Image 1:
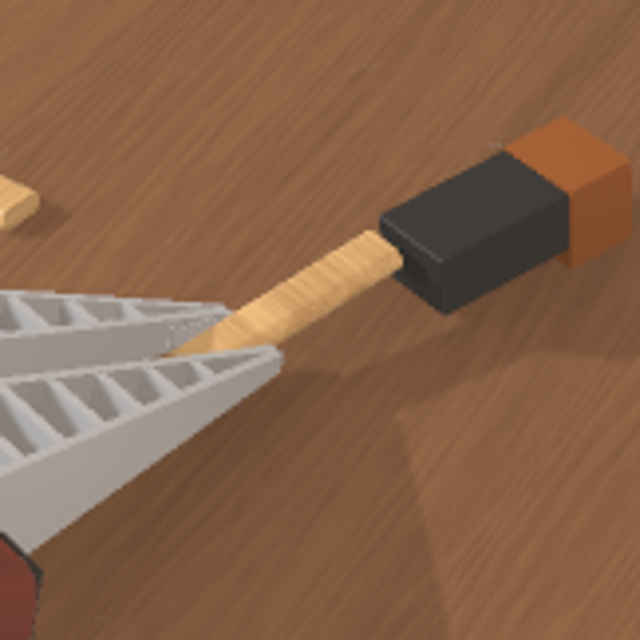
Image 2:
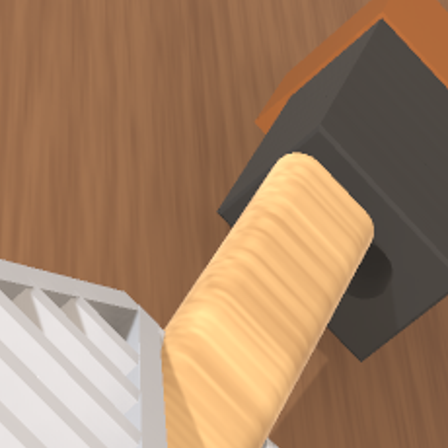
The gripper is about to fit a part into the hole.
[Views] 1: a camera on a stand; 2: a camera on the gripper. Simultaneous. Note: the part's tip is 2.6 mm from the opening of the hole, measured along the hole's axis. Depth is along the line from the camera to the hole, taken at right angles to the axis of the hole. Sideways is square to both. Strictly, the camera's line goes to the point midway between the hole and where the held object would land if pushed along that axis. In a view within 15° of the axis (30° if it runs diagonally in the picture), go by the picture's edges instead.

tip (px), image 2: (323, 202)
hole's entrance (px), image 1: (410, 266)
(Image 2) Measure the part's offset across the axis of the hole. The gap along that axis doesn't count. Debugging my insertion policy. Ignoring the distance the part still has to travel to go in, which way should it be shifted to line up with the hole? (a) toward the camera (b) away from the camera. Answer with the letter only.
b
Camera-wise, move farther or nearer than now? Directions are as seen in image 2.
Farther
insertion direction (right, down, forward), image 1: [0.76, -0.39, 0.52]
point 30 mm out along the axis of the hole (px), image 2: (269, 394)
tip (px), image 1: (385, 248)
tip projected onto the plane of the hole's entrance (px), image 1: (395, 243)
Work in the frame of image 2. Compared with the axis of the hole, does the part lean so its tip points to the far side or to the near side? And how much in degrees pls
near side, 5°
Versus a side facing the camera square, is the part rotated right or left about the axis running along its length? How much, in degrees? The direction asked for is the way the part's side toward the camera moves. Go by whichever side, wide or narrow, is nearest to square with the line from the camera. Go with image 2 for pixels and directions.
right, 18°
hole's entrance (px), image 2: (340, 247)
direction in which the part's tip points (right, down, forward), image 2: [0.27, -0.41, 0.87]
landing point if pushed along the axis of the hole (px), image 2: (329, 192)
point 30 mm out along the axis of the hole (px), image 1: (291, 329)
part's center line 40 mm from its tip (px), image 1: (227, 346)
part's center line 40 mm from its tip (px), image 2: (187, 430)
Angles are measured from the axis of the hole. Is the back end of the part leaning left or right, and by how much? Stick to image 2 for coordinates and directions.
Left, 2°
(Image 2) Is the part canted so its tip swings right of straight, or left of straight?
Right
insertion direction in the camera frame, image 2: [0.21, -0.36, 0.91]
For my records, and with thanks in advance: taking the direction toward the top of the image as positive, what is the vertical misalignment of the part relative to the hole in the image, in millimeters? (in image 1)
+5.6 mm
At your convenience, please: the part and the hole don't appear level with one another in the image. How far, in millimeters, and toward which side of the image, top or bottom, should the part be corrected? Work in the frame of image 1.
Toward the bottom, 5.6 mm
